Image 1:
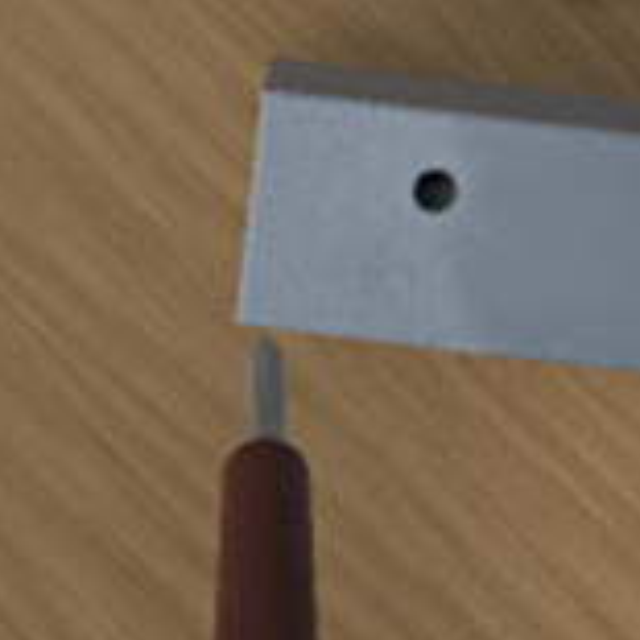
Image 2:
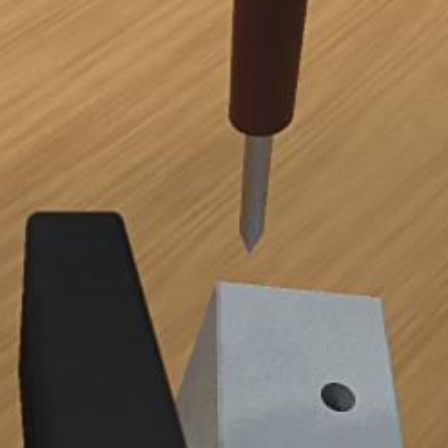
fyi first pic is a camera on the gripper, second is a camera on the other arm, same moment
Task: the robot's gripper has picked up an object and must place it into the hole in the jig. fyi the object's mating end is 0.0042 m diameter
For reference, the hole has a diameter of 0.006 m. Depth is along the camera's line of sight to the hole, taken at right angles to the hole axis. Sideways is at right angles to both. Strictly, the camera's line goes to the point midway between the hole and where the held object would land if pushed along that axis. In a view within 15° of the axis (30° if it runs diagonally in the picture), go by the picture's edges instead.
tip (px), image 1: [265, 335]
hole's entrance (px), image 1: [435, 191]
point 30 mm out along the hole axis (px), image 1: [456, 235]
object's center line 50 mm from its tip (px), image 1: [265, 562]
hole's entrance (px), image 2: [338, 397]
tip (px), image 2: [249, 251]
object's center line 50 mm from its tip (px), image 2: [267, 29]
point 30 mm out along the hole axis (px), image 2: [401, 301]
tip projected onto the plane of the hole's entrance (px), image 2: [232, 297]
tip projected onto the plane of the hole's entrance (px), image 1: [268, 307]
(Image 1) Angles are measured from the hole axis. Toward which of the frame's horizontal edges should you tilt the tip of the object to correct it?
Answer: Toward the bottom edge
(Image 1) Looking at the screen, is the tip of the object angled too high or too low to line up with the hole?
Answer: Too high
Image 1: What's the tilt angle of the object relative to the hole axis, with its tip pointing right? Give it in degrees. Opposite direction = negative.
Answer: -1
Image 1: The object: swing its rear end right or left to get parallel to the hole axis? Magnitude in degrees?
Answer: left, 1°
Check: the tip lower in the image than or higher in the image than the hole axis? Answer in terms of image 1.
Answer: lower
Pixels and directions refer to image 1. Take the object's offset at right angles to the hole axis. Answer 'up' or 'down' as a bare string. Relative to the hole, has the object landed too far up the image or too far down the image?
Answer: down
